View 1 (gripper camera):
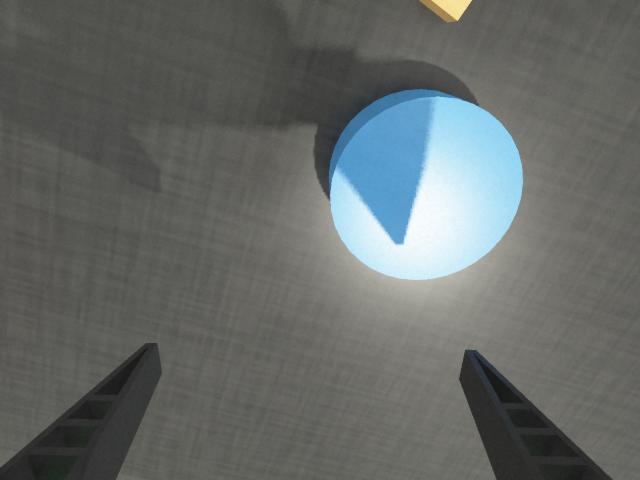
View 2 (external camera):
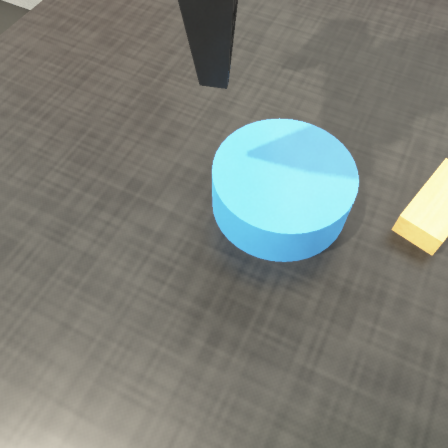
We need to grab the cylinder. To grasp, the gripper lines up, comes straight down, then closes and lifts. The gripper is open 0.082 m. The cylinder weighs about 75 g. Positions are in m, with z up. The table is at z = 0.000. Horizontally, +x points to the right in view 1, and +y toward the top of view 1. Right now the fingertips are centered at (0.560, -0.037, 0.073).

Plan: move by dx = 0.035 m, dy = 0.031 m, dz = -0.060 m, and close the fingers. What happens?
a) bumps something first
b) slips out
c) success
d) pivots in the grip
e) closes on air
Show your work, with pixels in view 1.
Open fingertips: (298, 183) and (520, 189)
Their height above the table: 0.013 m
Way in: clear.
The fingers overlap it by 0.011 m from their tips.
Width at the pads: 0.065 m
Once gripped, the pads press on it head-on.
Weight: about 75 g
Center of mass: (418, 186), 0.000 m horizontally from the middle of where it's gripped
The pads can hold that.
Answer: c

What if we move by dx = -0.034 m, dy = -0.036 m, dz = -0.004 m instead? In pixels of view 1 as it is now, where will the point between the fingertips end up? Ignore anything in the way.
(203, 444)

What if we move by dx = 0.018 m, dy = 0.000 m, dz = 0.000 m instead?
(378, 361)

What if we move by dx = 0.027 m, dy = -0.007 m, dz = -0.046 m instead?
(384, 294)
